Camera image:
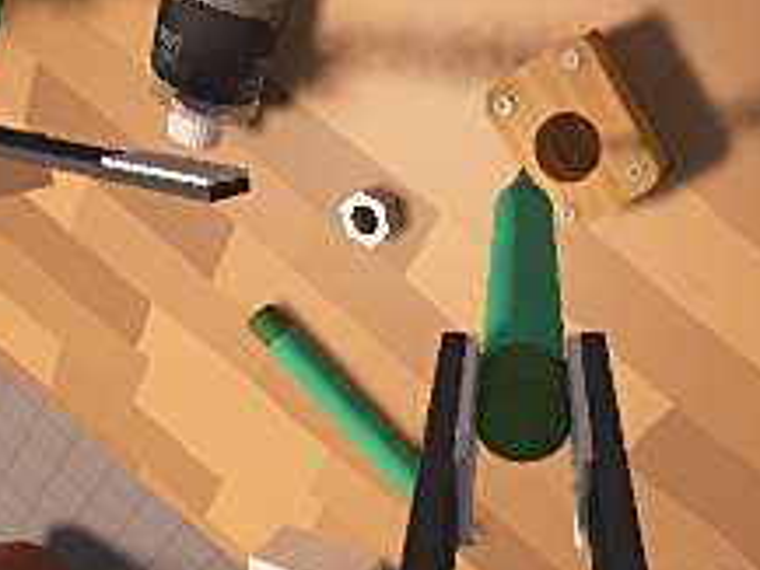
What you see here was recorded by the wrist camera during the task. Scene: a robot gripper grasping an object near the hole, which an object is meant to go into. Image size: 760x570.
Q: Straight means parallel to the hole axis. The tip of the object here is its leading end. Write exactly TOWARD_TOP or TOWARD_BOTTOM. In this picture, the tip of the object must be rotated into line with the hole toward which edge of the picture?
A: TOWARD_BOTTOM
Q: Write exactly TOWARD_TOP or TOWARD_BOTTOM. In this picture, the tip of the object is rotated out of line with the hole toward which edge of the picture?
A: TOWARD_TOP
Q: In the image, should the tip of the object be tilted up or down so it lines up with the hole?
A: down
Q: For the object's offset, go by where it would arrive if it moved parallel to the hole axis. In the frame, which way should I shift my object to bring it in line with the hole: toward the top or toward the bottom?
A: top
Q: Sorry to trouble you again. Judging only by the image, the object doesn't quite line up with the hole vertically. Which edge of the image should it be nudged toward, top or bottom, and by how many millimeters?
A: Top, 3.8 mm
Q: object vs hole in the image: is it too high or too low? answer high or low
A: low
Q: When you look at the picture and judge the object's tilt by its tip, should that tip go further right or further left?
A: The tip should go further right.
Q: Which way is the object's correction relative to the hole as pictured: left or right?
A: Right
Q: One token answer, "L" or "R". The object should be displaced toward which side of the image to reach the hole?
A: R
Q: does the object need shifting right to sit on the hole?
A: yes
